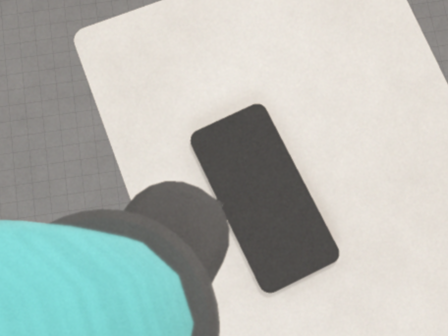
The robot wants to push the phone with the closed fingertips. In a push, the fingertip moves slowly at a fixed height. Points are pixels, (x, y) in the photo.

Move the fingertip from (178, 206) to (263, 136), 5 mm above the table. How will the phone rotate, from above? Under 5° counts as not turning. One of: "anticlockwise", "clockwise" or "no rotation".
clockwise
